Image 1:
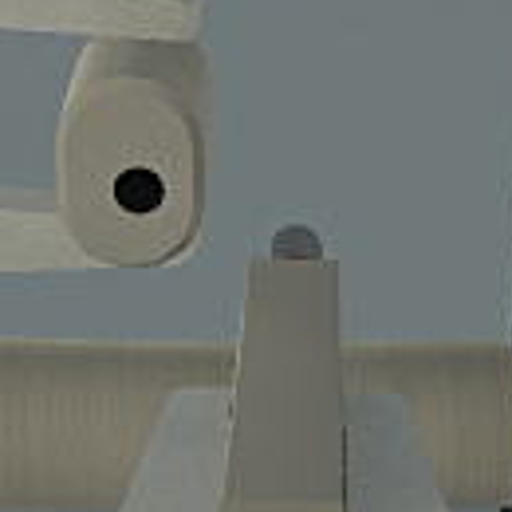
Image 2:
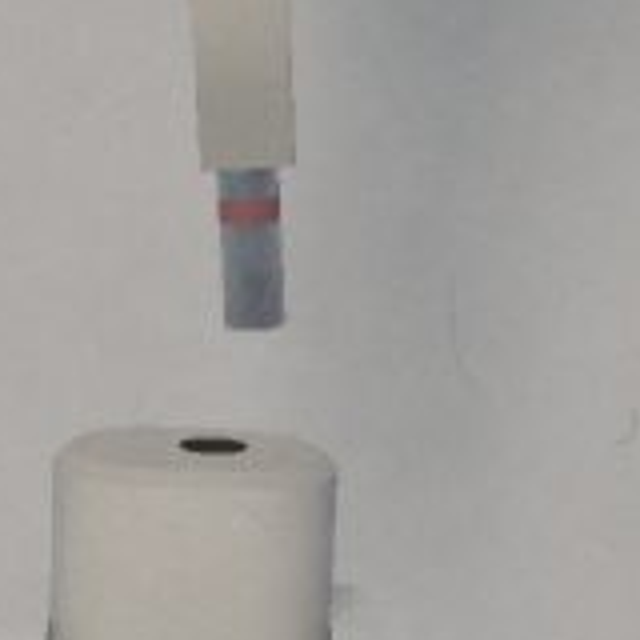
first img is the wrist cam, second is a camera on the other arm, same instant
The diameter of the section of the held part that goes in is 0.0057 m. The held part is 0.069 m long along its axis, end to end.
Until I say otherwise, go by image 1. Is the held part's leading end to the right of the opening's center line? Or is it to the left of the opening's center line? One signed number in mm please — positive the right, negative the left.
18.4
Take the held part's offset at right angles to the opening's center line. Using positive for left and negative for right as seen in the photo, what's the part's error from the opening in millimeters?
-18.4 mm
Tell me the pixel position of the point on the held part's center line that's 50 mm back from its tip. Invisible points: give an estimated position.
(286,443)
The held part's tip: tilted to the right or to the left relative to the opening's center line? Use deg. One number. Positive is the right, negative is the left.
1
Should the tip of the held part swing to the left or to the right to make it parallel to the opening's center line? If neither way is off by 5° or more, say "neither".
neither
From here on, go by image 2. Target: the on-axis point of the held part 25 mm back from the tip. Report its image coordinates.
(241,53)
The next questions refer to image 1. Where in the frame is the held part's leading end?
(295,247)
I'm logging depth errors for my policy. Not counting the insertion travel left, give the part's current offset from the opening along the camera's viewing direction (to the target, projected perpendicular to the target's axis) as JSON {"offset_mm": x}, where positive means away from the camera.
{"offset_mm": 2.0}
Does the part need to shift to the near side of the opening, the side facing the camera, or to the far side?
near
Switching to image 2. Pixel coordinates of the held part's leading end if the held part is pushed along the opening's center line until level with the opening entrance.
(252,400)
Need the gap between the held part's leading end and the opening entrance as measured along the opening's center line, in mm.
7.2 mm
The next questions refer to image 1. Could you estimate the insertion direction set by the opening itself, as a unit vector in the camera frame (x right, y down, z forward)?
[0.01, -0.42, 0.91]
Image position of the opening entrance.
(138,190)
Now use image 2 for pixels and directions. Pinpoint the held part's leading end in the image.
(255,324)
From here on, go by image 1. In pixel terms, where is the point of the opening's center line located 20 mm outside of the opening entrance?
(124,265)
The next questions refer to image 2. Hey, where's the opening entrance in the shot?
(213,445)
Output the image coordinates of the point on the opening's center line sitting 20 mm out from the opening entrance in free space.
(221,211)
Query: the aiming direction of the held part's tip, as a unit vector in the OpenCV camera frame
[0.06, 0.97, 0.26]
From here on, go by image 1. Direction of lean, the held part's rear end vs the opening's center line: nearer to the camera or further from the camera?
Nearer
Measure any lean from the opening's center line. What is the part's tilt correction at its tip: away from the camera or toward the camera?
The tip needs 5° toward the camera.
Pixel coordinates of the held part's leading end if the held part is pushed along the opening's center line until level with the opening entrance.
(295,221)
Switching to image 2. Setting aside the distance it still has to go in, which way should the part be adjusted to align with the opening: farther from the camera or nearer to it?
Nearer
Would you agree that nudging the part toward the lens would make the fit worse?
No
